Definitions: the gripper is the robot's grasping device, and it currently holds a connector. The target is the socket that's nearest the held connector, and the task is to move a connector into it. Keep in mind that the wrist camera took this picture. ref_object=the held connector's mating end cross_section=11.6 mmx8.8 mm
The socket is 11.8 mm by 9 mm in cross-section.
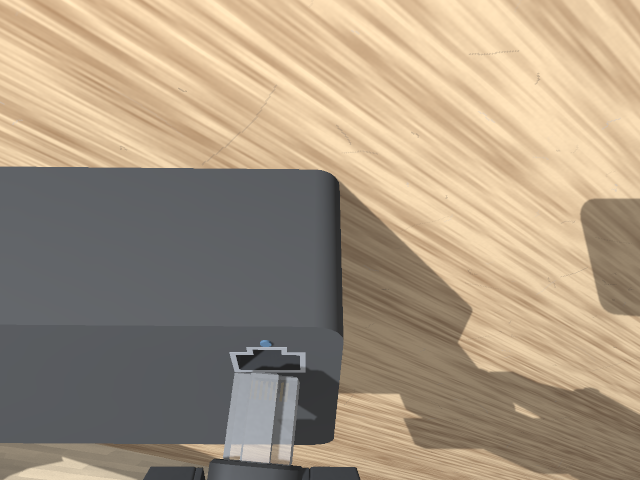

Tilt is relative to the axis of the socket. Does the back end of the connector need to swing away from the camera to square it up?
No

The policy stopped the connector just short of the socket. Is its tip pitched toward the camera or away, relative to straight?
Its tip is pitched toward the camera.

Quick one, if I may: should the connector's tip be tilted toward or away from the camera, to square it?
Away

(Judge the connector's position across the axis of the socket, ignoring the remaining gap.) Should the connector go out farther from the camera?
No

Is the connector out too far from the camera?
Yes

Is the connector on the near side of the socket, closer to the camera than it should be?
No

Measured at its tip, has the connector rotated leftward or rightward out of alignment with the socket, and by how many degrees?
Rightward, 3°

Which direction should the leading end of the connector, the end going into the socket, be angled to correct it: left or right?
left

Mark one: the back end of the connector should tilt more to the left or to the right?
right
